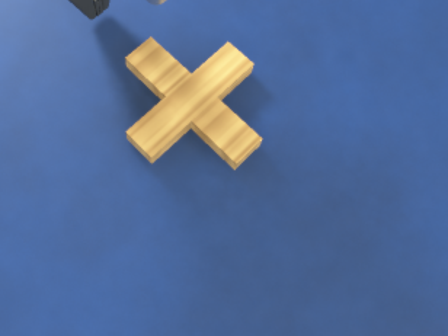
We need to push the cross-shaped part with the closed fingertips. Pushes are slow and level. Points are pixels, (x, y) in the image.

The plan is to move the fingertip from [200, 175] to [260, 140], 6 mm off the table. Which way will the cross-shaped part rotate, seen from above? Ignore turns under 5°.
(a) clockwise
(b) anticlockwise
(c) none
b
